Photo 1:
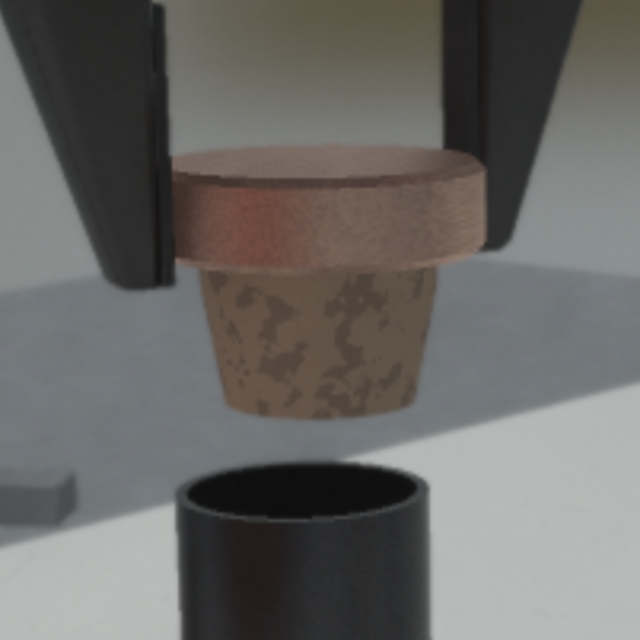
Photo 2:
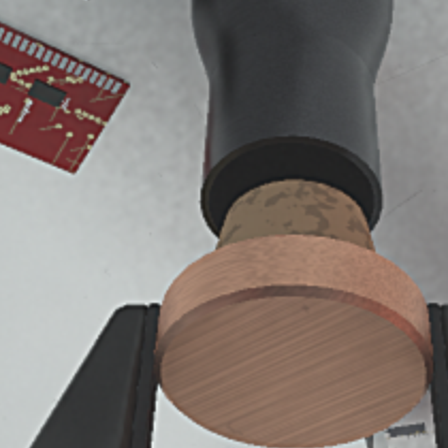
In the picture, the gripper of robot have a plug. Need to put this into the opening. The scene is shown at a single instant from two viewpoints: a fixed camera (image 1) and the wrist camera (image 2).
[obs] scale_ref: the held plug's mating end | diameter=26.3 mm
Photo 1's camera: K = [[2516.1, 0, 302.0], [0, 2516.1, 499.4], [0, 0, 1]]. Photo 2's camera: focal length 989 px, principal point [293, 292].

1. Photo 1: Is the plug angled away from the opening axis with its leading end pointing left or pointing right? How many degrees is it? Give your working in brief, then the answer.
Leading end at [320, 400]
20 mm back along its center line: [317, 222]
If it were straight, that would be at [315, 222]
The difference has a component of 2.4 px right
At about 9.08 px/mm, that's 2.4 / 9.08 = 0.3 mm
Its rear end leans asin(0.3 / 20) = 1° that way, so its leading end points left
So: Left, 1 degree
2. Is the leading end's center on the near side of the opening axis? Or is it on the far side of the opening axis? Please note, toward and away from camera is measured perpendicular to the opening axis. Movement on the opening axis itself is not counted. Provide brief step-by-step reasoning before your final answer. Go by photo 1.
Photo 1: leading end at [320, 400], opening at [302, 489]
Photo 2: leading end at [295, 232], opening at [291, 205]
Let g be the gap along the axis, d the offset away from photo 1's camera, and s the offset to the right in photo 1
s ≈ 2.3 mm
In photo 1 it looks 10.0 mm out along the axis: 0.97 g + 0.24 d = 10.0
In photo 2 it looks 0.6 mm across the axis (right is positive): -0.48 d - 0.88 s = 0.6
Solving: g = 11.7 mm, d = -5.5 mm
So: Near side
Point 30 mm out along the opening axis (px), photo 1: [294, 230]
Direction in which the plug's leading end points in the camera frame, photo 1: [0.01, 0.97, 0.24]
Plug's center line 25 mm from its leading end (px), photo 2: [293, 369]
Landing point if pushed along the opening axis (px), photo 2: [295, 178]
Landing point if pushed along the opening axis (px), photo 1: [322, 500]
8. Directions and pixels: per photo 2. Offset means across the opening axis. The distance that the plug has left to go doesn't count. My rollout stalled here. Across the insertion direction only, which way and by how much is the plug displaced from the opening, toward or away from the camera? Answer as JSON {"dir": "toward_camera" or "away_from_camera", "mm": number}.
{"dir": "toward_camera", "mm": 6.0}
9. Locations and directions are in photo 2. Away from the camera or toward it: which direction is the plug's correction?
Away from the camera.
